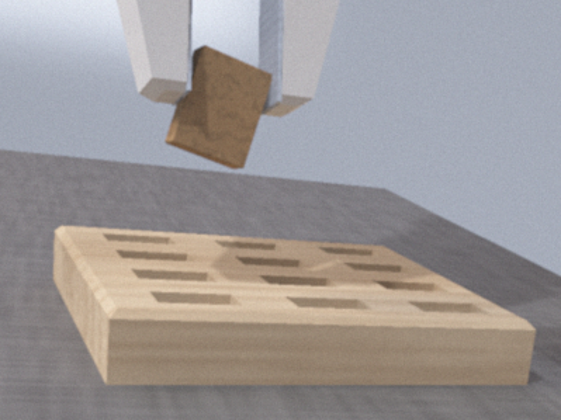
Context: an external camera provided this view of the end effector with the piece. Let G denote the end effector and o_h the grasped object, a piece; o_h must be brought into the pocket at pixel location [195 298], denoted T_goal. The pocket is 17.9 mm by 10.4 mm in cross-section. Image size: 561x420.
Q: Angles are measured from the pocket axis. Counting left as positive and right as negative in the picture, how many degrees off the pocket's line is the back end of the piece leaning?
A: -13.4°

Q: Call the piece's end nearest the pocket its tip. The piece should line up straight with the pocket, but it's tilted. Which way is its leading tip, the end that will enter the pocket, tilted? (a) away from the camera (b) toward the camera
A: b

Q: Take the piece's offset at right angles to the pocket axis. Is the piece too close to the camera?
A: No.

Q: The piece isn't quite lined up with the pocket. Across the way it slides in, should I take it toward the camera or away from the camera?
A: toward

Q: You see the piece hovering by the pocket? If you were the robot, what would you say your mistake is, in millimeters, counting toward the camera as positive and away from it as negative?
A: -11 mm
